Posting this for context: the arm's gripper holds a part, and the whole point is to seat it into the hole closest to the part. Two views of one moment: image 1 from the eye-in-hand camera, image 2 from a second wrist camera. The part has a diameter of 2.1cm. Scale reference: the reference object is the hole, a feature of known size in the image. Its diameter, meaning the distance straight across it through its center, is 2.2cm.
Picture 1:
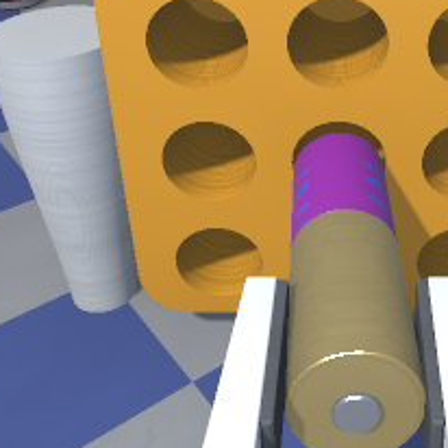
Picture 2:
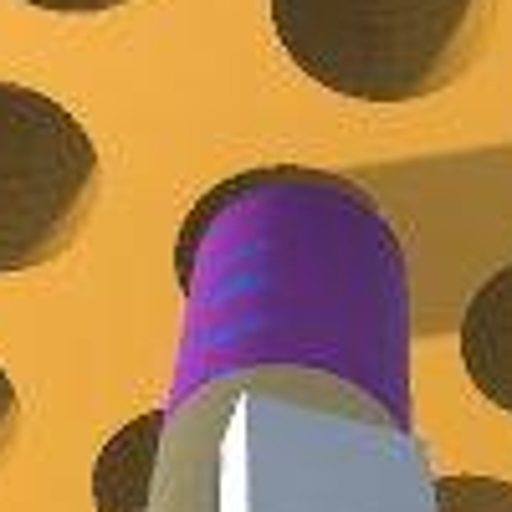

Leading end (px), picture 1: (338, 173)
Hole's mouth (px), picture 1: (339, 162)
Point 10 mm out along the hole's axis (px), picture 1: (338, 187)
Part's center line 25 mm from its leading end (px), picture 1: (343, 234)
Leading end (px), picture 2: (300, 277)
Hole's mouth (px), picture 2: (285, 259)
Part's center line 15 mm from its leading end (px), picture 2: (293, 359)
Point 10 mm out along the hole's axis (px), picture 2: (286, 319)
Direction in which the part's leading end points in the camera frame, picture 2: [0.07, -0.38, 0.92]
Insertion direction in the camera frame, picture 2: [0.00, -0.46, 0.89]
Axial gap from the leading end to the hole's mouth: 2.2 mm
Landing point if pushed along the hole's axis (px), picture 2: (300, 264)
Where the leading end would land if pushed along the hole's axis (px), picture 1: (338, 167)
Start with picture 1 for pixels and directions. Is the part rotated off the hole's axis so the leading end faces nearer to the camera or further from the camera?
Further
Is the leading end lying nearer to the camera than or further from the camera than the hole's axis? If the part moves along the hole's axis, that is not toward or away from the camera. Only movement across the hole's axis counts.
Further
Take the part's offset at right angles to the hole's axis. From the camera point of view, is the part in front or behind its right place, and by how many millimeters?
Behind, 1.6 mm
